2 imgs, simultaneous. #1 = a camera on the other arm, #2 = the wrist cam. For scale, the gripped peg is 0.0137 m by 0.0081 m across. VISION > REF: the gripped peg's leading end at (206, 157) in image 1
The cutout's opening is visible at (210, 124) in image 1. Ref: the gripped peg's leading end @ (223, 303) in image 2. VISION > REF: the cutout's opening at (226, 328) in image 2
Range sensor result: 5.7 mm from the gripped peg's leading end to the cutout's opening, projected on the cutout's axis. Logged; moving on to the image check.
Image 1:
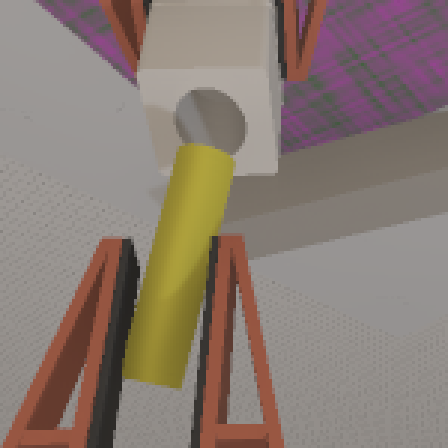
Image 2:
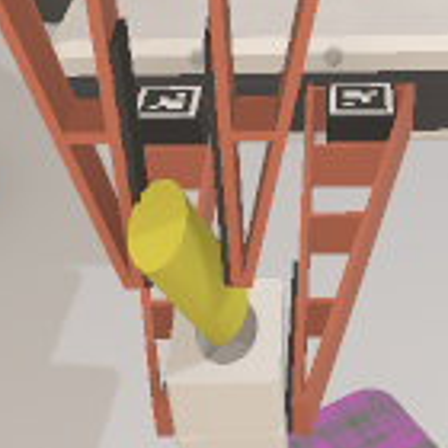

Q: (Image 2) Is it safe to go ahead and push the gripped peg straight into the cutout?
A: Not yet. Swing the gripped peg's back end 15° to the right and 23° further from the camera, pivoting on its tip. Roll it 9° anticlockwise, as seen from its back end. Then guide it straight in.

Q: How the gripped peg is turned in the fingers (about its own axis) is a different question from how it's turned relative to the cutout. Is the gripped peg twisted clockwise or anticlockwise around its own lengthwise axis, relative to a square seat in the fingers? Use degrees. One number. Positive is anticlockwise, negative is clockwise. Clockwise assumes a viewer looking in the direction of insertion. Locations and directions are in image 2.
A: -6
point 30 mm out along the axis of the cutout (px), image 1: (186, 316)
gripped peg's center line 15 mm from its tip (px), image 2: (192, 266)
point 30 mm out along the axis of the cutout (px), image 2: (209, 181)
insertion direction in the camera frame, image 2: [0.02, 0.78, 0.63]
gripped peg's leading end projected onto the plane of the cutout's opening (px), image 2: (226, 329)
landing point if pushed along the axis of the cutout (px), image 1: (210, 125)
